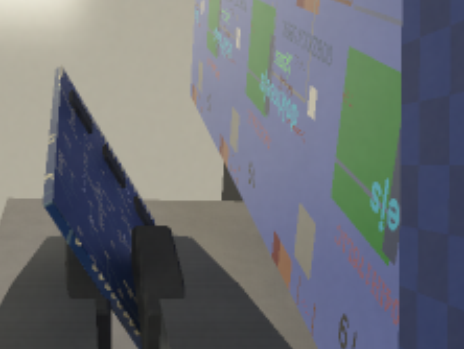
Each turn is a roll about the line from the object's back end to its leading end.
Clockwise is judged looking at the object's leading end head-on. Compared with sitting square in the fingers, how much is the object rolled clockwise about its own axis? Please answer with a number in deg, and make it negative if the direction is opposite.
30
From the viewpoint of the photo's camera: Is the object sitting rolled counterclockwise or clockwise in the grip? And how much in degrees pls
counterclockwise, 30°
